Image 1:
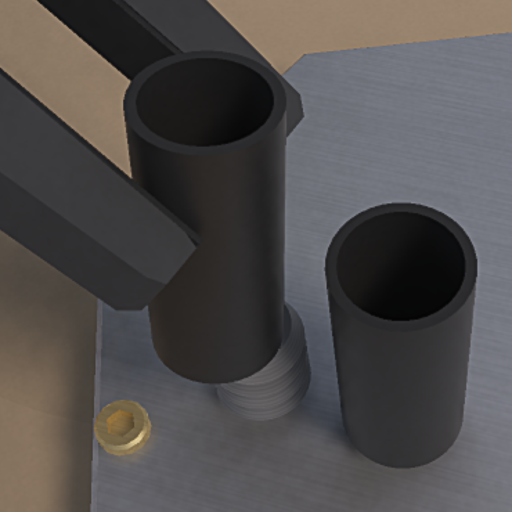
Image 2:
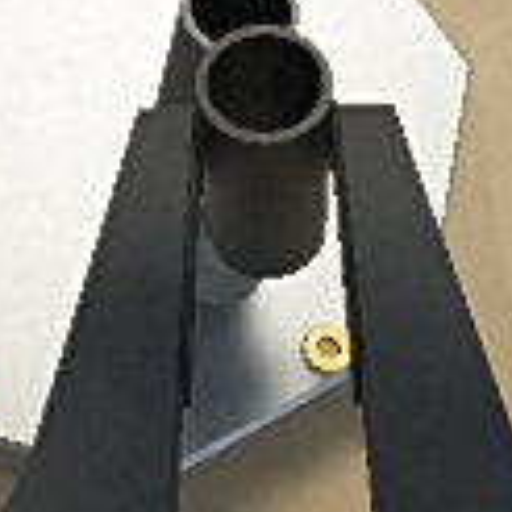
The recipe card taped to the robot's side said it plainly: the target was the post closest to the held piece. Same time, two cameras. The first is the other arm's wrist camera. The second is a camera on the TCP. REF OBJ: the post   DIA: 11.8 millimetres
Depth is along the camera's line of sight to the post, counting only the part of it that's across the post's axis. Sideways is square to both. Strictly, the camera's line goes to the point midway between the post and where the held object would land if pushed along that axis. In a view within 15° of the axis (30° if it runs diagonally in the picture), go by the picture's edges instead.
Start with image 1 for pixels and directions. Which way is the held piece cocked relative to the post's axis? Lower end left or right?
left
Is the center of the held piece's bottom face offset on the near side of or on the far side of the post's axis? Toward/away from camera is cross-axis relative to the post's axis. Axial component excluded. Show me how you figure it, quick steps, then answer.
Image 1: lower end at [218, 332], post at [250, 325]
Image 2: lower end at [267, 226], post at [237, 219]
Let g be the gap along the axis, d the offset away from image 1's camera, and s the offset to the right in image 1
s ≈ -3.7 mm
In image 1 it looks 0.1 mm out along the axis: 0.5 g + 0.87 d + 0.03 s = 0.1
In image 2 it looks 0.5 mm out along the axis: 0.47 g - 0.77 d + 0.42 s = 0.5
Solving: g = 2.5 mm, d = -1.2 mm
Answer: near side
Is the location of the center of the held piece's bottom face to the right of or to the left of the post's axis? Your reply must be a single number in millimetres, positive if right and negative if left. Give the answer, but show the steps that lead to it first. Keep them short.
Lower end at [218, 332], post at [250, 325]
Gap along the axis ≈ 2.4 mm
Pushed straight on, it lands at [221, 342]
Its miss has a component of 33.1 px left
Scale that way ≈ 8.95 px/mm
Offset = 33.1 / 8.95 = 3.7 mm
Answer: -3.7
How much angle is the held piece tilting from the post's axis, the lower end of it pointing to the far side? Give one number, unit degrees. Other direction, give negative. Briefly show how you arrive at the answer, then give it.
Lower end at [218, 332]
30 mm back along its center line: [206, 125]
If it were straight, that would be at [170, 167]
The difference has a component of 35.9 px to the far side
At about 8.68 px/mm, that's 35.9 / 8.68 = 4.1 mm
Its rear end leans asin(4.1 / 30) = 8° that way, so its lower end points to the near side
Answer: -8
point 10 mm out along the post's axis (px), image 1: [239, 279]
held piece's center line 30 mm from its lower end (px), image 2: [264, 97]
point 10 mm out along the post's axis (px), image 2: [251, 181]
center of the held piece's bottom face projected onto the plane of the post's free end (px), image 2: [264, 235]
